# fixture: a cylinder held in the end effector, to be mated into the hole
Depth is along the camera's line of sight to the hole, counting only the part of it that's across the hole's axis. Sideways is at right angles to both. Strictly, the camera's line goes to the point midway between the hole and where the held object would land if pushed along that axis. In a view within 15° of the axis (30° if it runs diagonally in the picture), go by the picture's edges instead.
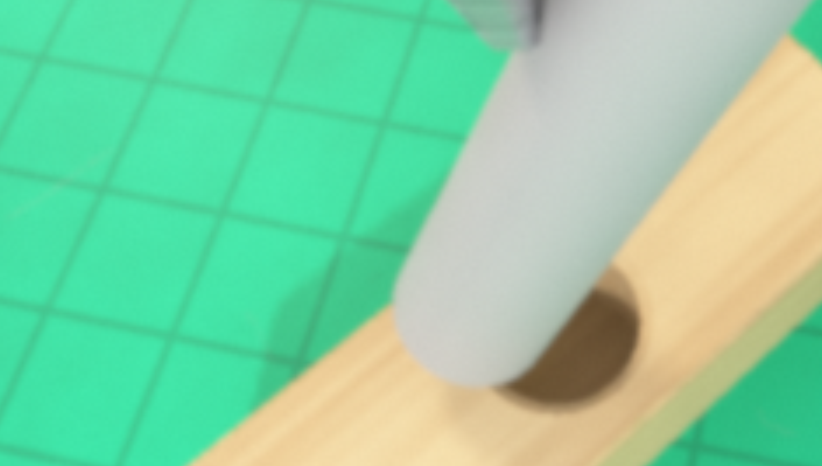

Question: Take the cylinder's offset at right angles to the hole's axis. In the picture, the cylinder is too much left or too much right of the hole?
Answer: Too much left

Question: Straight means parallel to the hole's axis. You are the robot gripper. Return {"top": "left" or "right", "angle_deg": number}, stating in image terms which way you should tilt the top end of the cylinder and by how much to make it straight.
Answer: {"top": "left", "angle_deg": 23}

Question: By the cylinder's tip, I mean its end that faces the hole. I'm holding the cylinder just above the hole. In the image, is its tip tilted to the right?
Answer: No
